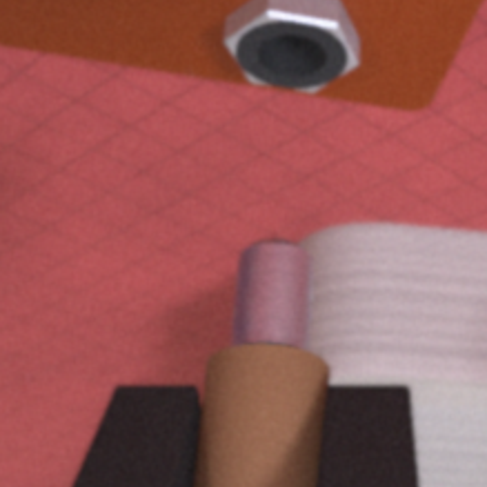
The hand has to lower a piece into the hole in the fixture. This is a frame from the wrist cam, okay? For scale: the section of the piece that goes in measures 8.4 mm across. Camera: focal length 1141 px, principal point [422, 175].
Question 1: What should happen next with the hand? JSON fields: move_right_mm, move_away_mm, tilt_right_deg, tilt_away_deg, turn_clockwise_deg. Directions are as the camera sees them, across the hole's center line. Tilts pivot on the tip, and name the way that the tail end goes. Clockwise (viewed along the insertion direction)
{"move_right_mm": 0.0, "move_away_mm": 0.1, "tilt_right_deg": 0, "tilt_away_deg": 0, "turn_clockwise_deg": 0}
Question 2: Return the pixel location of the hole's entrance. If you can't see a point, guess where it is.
[292, 55]
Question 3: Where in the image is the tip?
[277, 250]
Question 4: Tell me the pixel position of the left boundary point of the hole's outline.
[257, 52]
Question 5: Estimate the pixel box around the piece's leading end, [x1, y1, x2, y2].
[250, 238, 303, 262]
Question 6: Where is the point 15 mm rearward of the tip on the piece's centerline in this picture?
[267, 377]
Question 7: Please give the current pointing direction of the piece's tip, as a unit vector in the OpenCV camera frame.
[0.00, -0.85, 0.52]
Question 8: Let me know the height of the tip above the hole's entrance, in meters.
0.0274
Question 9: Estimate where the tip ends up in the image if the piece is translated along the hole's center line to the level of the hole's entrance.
[291, 55]
